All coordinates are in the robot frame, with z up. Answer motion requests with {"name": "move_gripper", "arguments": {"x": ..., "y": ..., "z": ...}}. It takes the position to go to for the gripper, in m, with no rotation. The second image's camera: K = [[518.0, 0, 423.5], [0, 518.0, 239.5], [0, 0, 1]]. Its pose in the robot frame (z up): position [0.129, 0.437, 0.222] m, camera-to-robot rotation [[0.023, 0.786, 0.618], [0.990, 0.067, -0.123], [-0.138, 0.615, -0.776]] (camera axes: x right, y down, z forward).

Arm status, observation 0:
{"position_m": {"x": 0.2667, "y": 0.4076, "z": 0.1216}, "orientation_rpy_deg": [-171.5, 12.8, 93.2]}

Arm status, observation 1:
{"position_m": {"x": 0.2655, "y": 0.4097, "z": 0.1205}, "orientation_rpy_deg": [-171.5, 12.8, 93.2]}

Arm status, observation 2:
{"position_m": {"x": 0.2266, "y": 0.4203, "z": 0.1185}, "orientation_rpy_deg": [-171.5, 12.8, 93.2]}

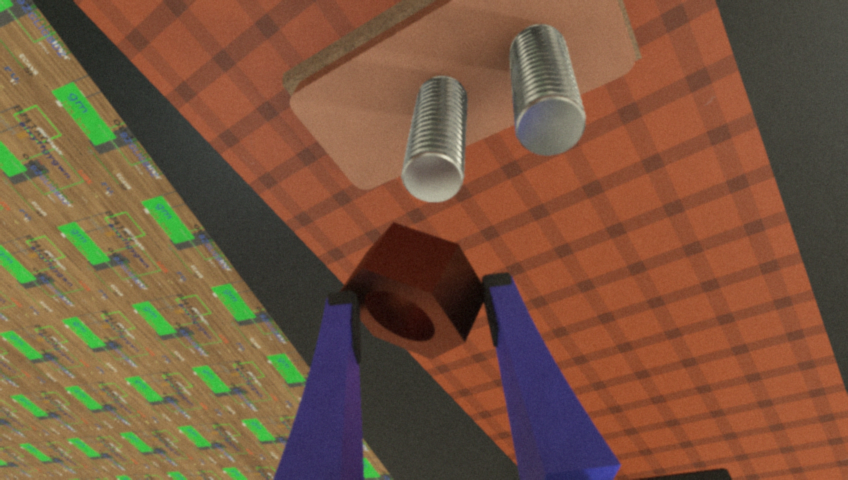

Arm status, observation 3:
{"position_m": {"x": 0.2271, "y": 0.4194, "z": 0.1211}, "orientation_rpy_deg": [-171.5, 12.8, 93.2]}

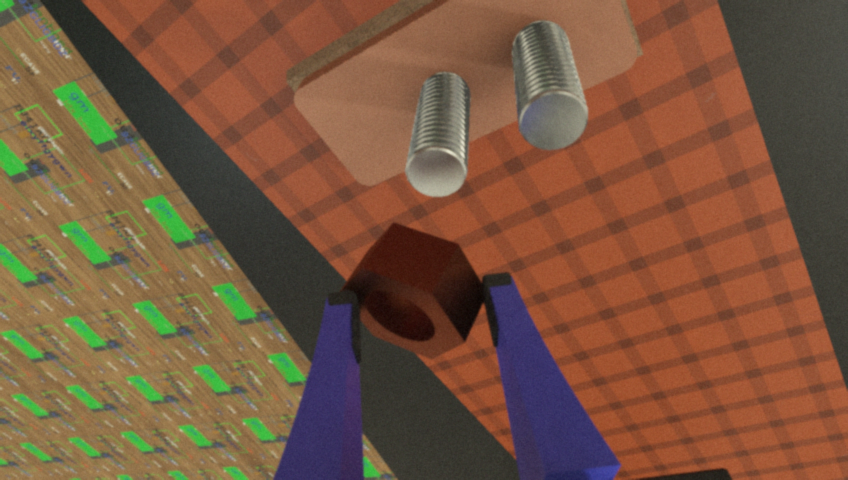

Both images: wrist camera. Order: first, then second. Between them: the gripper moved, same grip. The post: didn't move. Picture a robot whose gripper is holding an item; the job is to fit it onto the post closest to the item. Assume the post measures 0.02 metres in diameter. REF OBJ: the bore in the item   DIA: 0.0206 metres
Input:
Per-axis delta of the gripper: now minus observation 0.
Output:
{"x": -0.0396, "y": 0.0118, "z": -0.0005}
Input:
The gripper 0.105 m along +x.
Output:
{"name": "move_gripper", "arguments": {"x": 0.3321, "y": 0.4194, "z": 0.1211}}
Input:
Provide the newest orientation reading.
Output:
[-171.5, 12.8, 93.2]
